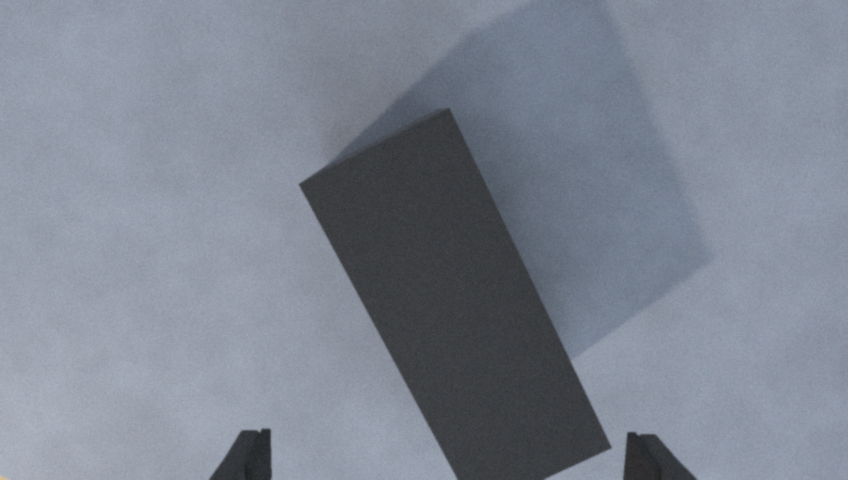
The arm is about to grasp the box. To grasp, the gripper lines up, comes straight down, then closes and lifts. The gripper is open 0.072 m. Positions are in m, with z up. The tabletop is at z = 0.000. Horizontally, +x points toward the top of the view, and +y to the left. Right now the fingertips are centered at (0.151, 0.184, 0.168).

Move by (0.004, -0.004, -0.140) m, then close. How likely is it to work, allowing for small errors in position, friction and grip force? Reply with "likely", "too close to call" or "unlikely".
too close to call

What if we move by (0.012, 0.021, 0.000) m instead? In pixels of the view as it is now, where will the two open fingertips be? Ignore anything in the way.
(159, 396) and (522, 400)

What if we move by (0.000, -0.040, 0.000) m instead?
(471, 449) and (817, 452)
